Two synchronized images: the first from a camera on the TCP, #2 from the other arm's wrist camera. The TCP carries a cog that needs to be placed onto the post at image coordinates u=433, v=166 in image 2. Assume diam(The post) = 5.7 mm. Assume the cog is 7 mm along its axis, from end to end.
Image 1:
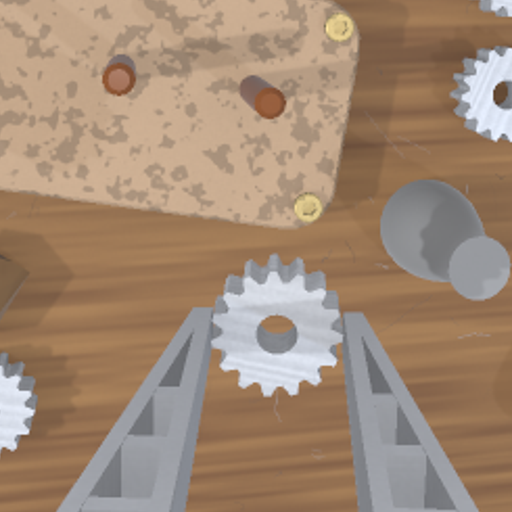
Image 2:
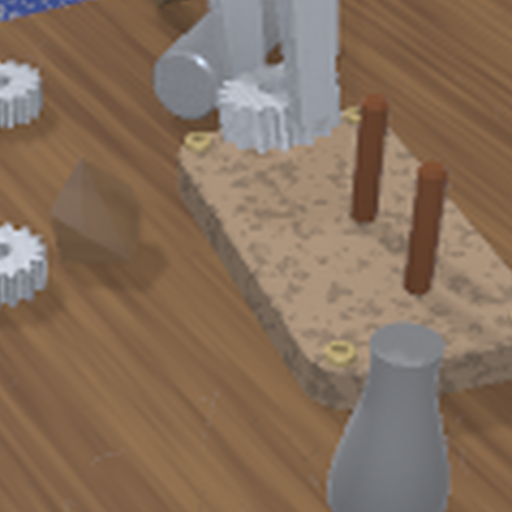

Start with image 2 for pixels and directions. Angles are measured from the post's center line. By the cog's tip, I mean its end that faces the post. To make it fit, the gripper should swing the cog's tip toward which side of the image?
Left
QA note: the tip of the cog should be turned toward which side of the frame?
Left
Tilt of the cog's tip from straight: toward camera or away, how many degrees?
Toward, 4.6°
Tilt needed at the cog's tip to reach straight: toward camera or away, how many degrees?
Away, 4.6°
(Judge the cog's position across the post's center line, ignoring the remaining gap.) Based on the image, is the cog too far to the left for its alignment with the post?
Yes
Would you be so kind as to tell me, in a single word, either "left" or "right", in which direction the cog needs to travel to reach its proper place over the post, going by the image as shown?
right
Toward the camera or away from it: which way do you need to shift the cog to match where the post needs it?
Away
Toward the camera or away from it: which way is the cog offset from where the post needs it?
Toward
